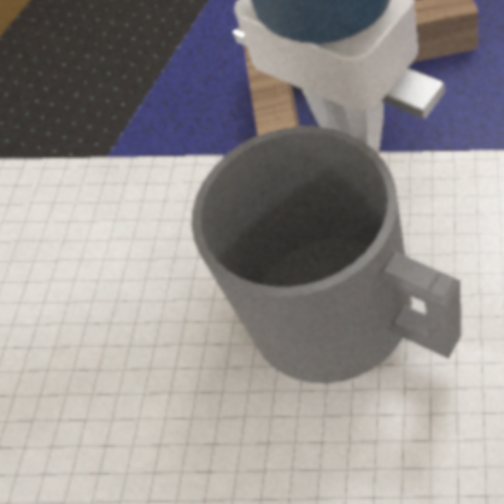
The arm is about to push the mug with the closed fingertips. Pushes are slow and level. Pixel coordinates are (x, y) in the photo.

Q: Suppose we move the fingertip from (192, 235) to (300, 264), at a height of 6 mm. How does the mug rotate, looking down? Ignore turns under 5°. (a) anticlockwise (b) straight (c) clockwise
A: c
